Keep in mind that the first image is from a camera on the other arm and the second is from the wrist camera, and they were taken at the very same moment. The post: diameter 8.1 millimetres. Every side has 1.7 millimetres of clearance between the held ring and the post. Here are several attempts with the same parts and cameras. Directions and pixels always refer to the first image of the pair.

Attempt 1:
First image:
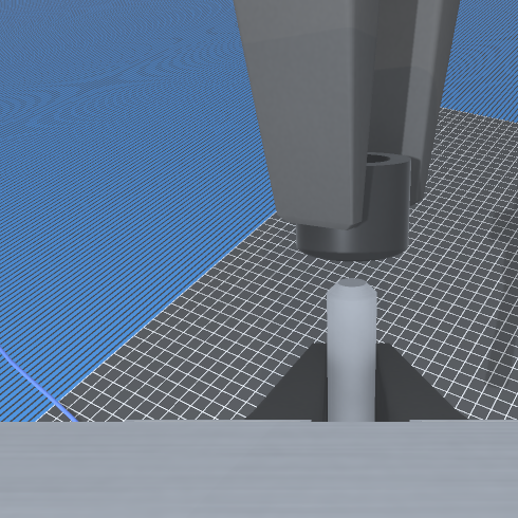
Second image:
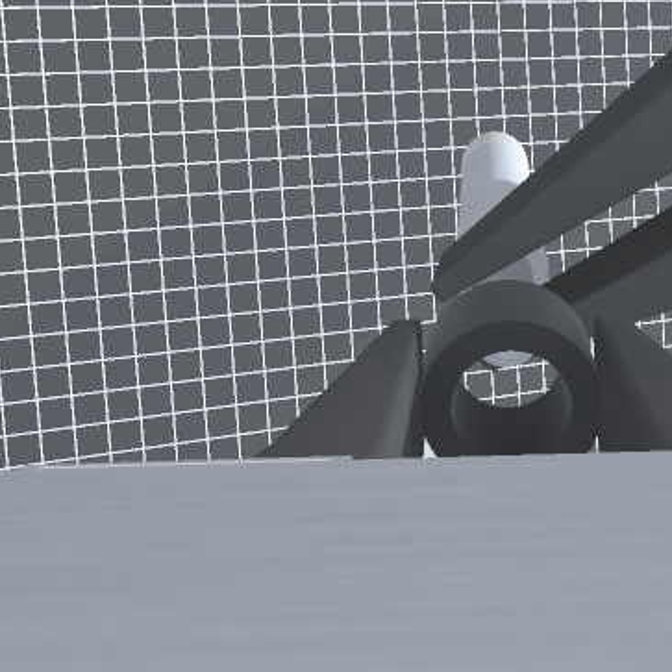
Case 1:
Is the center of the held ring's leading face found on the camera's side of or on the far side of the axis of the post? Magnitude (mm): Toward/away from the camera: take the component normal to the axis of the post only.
0.0 mm

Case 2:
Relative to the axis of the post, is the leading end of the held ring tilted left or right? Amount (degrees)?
0°
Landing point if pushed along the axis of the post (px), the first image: (351, 282)

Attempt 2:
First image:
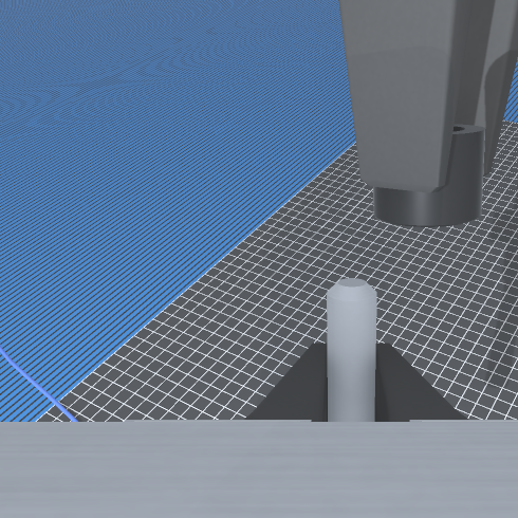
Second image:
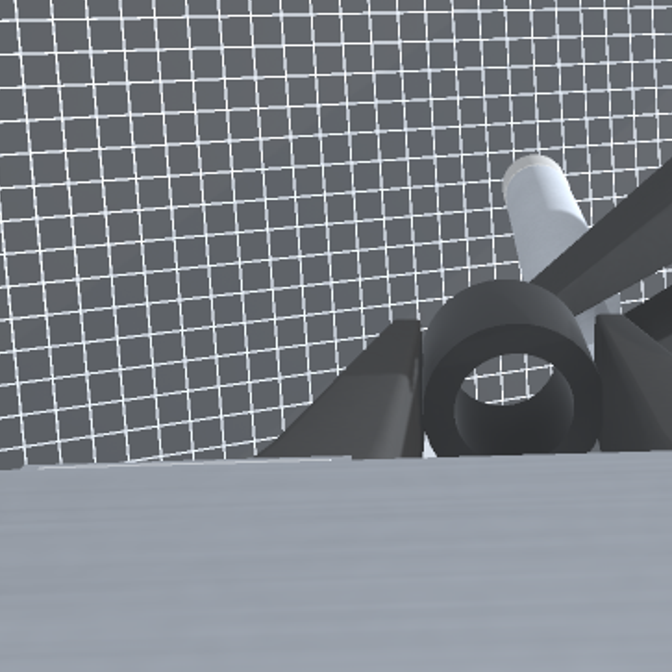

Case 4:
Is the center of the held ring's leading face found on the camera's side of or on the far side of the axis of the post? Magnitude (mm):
7.3 mm to the far side

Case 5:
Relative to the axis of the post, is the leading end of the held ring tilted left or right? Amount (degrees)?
2° right
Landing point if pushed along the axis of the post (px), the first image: (424, 271)
